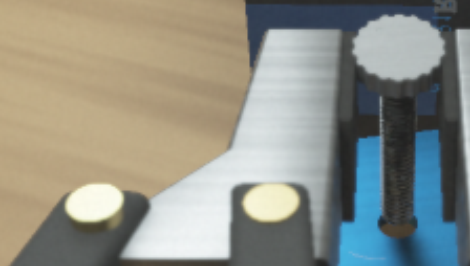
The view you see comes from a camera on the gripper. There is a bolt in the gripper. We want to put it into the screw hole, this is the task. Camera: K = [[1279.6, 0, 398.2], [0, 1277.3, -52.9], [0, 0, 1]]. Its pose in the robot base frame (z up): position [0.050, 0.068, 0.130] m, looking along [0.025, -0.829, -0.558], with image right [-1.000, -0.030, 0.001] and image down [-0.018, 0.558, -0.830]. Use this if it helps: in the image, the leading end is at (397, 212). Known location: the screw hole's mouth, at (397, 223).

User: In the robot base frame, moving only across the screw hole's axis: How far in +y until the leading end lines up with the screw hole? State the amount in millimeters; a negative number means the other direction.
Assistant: 0

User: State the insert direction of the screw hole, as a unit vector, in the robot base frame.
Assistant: [0.00, 0.00, -1.00]

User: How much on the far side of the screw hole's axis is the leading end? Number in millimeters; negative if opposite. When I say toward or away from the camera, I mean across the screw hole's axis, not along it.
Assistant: 0

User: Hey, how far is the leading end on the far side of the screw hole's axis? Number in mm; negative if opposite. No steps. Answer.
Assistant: 0

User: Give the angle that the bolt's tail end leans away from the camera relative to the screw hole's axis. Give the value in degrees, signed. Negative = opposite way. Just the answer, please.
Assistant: -7

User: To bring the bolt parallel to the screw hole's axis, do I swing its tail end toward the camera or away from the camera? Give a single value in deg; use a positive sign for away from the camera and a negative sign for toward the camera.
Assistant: 7

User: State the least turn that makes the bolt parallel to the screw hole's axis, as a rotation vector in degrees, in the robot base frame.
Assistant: [7, 0, 0]

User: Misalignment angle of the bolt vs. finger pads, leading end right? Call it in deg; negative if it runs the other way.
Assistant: 0
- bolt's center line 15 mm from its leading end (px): (398, 129)
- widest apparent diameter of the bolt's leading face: 32 px
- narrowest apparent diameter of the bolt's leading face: 27 px
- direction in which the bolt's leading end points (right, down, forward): [0.00, 0.75, 0.66]
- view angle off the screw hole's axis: 44°
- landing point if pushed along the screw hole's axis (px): (397, 223)
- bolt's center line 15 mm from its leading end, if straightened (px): (397, 117)
